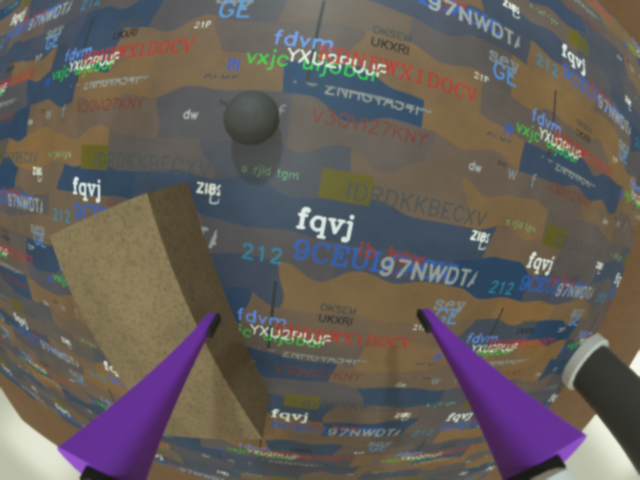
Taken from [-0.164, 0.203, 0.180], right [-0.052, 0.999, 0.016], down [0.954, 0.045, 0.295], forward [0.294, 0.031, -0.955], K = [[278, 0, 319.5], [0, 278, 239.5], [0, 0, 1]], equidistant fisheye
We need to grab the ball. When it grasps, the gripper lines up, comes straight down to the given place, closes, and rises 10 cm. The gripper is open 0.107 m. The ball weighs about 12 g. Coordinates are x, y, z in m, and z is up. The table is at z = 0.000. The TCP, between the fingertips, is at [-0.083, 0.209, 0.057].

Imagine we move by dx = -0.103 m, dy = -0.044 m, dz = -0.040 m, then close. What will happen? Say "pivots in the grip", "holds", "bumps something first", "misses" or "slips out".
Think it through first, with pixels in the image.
Open fingertips: [172, 127] and [344, 113]
Their height above the table: 0.017 m
Way in: clear.
The fingers overlap it by 0.017 m from their tips.
Width at the pads: 0.032 m
Once gripped, the pads press on it head-on.
Weight: about 12 g
Center of mass: [251, 117], 0.001 m horizontally from the middle of where it's gripped
The pads can hold that.
Answer: holds

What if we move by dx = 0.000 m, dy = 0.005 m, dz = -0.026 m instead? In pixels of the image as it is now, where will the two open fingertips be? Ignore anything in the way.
[241, 295] and [411, 290]

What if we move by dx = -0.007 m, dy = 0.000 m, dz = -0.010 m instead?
[224, 296] and [413, 292]

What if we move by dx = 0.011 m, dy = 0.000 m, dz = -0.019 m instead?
[231, 314] and [403, 310]

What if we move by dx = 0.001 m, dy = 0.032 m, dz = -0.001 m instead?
[277, 322] and [463, 311]
